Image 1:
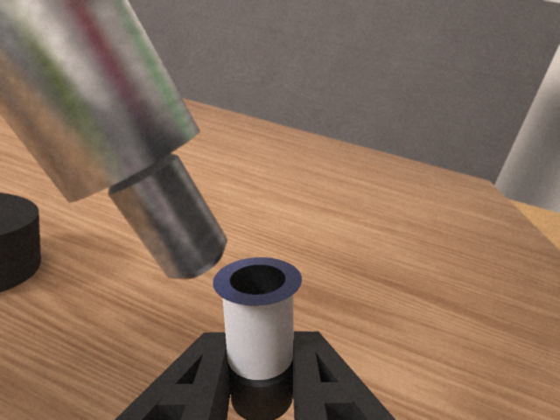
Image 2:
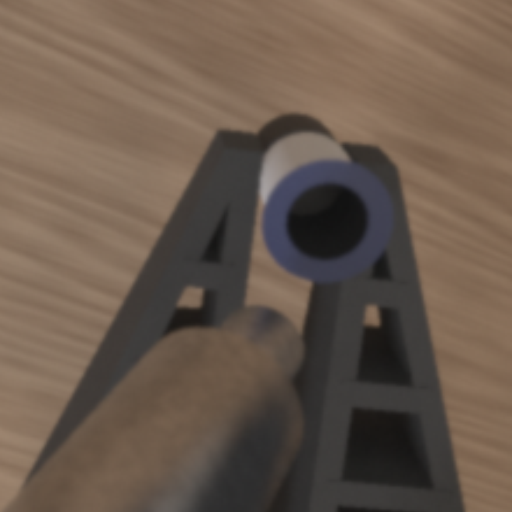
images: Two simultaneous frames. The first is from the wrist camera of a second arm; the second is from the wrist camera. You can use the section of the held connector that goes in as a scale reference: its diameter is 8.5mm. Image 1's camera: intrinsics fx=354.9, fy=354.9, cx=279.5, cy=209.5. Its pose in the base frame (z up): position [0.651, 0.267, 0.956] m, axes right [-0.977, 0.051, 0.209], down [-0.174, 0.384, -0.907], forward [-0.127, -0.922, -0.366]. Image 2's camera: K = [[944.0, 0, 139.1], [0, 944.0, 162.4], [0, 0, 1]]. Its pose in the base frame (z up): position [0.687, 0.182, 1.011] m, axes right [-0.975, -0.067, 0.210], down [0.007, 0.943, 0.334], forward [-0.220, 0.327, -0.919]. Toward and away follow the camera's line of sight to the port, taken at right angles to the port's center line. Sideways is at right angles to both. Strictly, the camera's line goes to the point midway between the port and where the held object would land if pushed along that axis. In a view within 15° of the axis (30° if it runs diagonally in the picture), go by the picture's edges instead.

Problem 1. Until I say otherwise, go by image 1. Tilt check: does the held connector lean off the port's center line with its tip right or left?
right
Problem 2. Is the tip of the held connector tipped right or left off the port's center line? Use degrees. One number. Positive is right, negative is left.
25
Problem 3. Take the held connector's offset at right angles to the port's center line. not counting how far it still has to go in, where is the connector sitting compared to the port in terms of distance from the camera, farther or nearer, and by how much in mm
nearer, 9.0 mm
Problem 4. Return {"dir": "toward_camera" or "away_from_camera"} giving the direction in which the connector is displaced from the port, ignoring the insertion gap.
{"dir": "toward_camera"}
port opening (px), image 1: [257, 278]
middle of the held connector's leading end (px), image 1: [201, 263]
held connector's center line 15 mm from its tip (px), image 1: [131, 155]
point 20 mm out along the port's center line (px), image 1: [252, 153]
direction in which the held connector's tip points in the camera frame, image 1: [0.42, 0.83, 0.37]
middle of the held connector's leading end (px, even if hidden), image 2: [266, 338]
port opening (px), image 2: [327, 222]
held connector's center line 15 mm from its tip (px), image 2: [213, 414]
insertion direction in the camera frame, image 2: [0.01, -0.30, 0.95]
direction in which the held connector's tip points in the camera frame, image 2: [0.42, -0.28, 0.86]
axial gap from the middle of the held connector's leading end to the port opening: 8.6 mm
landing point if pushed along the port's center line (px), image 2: [256, 301]
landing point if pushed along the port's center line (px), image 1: [207, 320]
